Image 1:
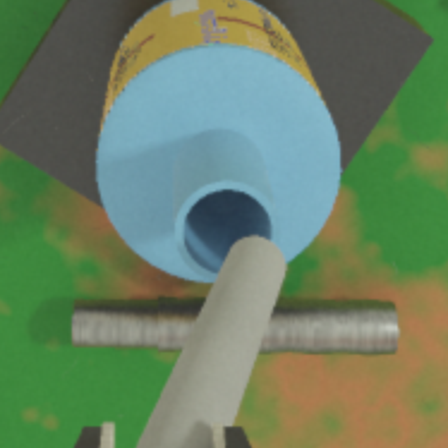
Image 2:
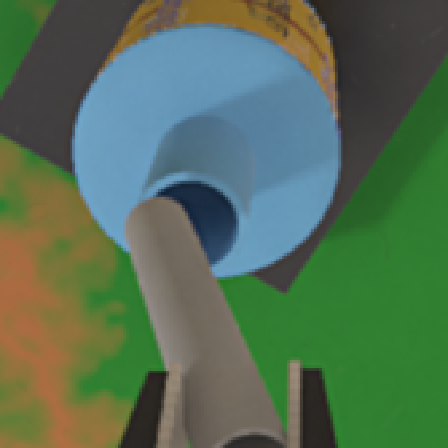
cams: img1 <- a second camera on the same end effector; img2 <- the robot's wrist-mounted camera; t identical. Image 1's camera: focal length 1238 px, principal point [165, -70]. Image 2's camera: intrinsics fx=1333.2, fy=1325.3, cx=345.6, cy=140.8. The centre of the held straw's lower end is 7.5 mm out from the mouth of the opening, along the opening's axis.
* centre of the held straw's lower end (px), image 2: [156, 227]
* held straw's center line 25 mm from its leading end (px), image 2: [180, 290]
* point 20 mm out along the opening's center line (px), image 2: [178, 276]
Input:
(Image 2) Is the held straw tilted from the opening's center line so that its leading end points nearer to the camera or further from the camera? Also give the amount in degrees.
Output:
further, 5°
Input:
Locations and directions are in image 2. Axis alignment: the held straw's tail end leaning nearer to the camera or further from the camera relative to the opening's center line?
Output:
nearer
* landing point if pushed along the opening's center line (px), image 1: [253, 247]
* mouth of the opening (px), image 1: [227, 232]
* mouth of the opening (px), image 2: [190, 225]
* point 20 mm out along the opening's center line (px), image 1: [233, 280]
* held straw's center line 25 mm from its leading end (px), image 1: [228, 333]
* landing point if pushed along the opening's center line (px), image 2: [161, 210]
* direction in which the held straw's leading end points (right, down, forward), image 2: [-0.26, -0.28, 0.92]
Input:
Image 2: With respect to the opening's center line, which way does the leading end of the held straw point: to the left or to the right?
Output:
left
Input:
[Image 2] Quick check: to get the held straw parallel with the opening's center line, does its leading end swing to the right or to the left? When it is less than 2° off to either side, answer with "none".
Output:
right
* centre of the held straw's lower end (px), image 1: [256, 264]
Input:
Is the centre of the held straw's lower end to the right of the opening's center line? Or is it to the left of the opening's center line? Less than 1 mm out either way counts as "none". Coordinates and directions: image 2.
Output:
left
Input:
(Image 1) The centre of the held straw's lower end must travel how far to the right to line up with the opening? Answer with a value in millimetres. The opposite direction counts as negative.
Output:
-3.9
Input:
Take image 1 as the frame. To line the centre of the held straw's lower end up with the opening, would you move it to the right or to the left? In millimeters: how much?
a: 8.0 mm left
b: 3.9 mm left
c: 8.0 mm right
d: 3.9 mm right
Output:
b
